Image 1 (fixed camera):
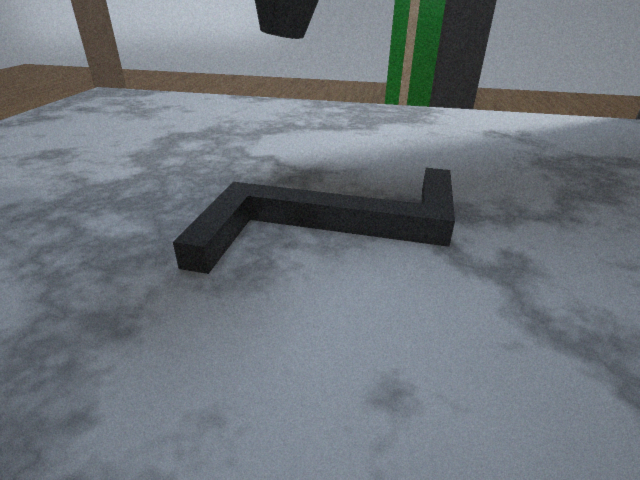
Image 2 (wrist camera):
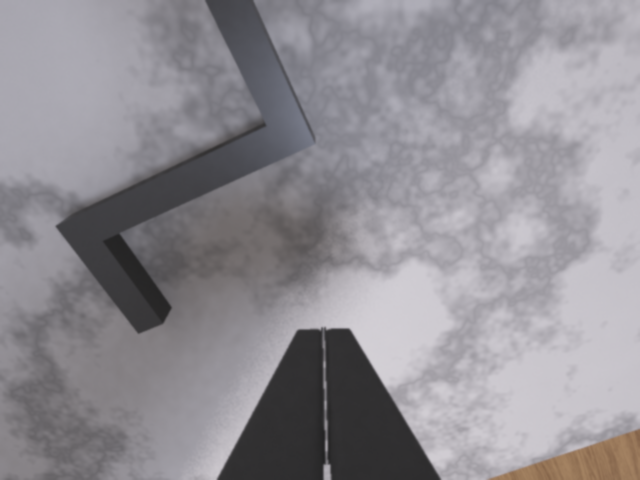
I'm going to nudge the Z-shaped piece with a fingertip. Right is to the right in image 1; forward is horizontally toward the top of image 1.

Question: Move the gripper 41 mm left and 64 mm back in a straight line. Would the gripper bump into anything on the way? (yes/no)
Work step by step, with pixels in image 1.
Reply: Path of the gripper's tip: (282, 36) to (164, 53)
Height above the table: 80 mm to 80 mm
Nothing is in the way.
Answer: no
